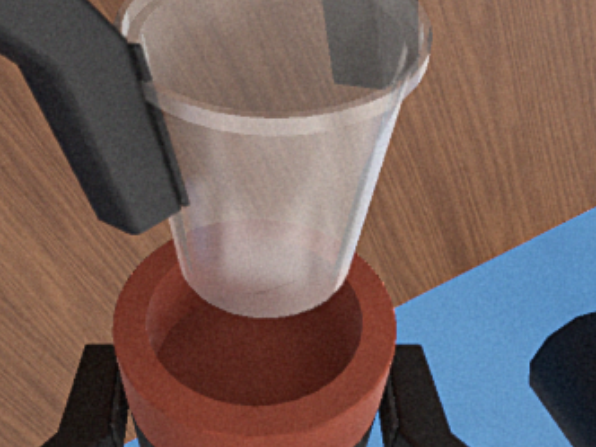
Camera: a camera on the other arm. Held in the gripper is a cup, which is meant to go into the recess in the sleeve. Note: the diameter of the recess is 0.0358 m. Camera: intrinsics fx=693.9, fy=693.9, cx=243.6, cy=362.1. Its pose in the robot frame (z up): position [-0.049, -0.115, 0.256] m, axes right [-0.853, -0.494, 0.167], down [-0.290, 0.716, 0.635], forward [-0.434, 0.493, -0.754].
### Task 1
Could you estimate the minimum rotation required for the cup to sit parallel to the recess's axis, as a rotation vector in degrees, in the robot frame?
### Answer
[0, 0, 0]
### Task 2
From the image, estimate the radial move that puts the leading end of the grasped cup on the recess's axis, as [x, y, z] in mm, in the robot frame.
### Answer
[1.3, 1.7, 3.0]
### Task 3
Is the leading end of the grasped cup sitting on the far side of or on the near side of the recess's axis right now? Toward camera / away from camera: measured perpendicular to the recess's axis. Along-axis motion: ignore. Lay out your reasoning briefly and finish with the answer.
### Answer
Leading end at (264, 252), recess at (254, 314)
Gap along the axis ≈ 11.2 mm
Pushed straight in, it lands at (262, 299)
Its miss has a component of 15.6 px to the far side
Scale that way ≈ 4.56 px/mm
Offset = 15.6 / 4.56 = 3.4 mm
=> Far side
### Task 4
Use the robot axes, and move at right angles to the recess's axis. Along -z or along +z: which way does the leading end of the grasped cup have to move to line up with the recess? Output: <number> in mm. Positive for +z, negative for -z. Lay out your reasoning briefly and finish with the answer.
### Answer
Move right ≈ -1.3 mm, along [-0.85, -0.48, 0.20]
Move to the far side ≈ -3.4 mm, along [-0.05, -0.31, -0.95]
z: -1.3 × 0.2 + -3.4 × -0.95 = 3.0 mm
=> 3.0
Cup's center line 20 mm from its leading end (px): (268, 143)
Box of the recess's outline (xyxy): [146, 239, 362, 405]
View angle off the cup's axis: 45°
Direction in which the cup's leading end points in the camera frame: [0.00, 0.59, 0.81]
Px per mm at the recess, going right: 6.0
